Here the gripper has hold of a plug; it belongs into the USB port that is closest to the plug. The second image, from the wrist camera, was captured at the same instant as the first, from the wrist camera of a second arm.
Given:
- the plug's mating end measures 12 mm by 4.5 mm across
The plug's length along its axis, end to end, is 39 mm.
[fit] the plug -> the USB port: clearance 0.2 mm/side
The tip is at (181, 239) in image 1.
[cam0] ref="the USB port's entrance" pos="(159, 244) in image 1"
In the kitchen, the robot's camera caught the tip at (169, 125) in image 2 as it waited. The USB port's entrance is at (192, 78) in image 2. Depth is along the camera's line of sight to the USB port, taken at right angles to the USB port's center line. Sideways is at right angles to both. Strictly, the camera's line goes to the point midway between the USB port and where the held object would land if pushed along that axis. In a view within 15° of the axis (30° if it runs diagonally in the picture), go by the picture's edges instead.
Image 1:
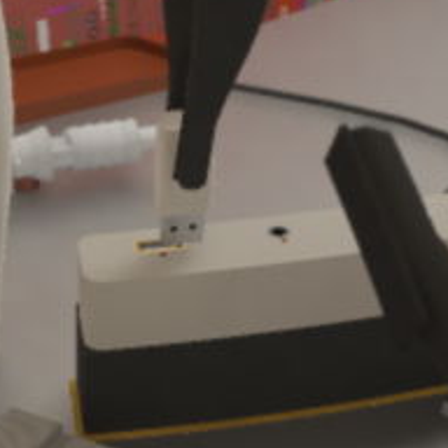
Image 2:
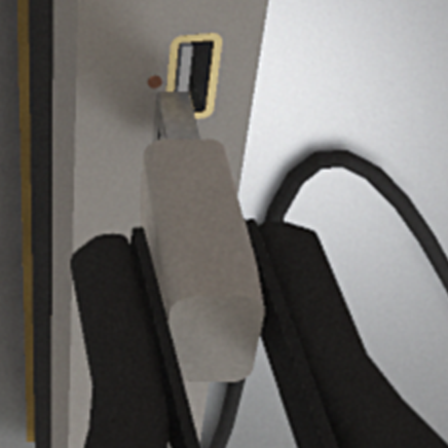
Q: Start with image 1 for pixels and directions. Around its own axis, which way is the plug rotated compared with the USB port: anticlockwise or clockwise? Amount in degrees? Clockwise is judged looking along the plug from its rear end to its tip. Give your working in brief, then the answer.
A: Across its tip, its midline runs from (160, 241) to (201, 237)
Matched to the USB port, that would run from (160, 241) to (201, 237)
So it's rolled about 0°
Answer: 0°

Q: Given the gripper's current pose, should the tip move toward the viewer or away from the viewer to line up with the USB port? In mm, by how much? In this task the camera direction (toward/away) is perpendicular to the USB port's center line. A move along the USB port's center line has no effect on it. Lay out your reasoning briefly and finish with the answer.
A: Image 1: tip at (181, 239), USB port at (159, 244)
Image 2: tip at (169, 125), USB port at (192, 78)
Let g be the gap along the axis, d the offset away from image 1's camera, and s the offset to the right in image 1
s ≈ 6.1 mm
In image 1 it looks 1.5 mm out along the axis: 0.85 g + 0.52 d - 0.01 s = 1.5
In image 2 it looks -5.4 mm across the axis (right is positive): 0.82 d - 0.57 s = -5.4
Solving: g = 3.3 mm, d = -2.3 mm
Answer: away, 2.3 mm

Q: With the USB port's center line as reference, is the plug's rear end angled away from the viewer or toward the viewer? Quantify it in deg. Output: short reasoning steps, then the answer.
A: If it were straight, the plug would be seen about 59° from end-on
It's seen about 53° from end-on
Its rear end leans 59 - 53 = 6° toward the viewer, so its tip points away from the viewer
Answer: toward, 6°

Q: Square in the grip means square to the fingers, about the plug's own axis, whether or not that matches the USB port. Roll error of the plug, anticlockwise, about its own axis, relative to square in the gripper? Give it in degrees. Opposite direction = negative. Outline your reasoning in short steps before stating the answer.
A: Across its tip, its midline runs from (160, 241) to (201, 237)
Square in the fingers, that would run from (160, 241) to (201, 237)
So it's rolled about 0°
Answer: 0

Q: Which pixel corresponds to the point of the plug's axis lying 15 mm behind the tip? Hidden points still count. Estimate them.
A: (183, 195)

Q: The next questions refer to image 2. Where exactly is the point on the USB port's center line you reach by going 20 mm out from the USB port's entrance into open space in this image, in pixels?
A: (233, 170)

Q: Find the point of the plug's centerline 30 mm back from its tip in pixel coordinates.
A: (200, 281)

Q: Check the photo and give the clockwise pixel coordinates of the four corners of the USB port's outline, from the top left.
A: (178, 42), (214, 39), (205, 112), (171, 114)

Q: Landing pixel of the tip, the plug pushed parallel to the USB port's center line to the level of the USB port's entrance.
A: (164, 111)

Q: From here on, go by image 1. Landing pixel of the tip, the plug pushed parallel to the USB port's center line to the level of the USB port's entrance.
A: (180, 249)

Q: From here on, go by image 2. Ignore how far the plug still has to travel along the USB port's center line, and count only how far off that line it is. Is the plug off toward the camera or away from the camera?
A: away from the camera

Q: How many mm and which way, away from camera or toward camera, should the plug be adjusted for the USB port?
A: 3.8 mm toward the camera.
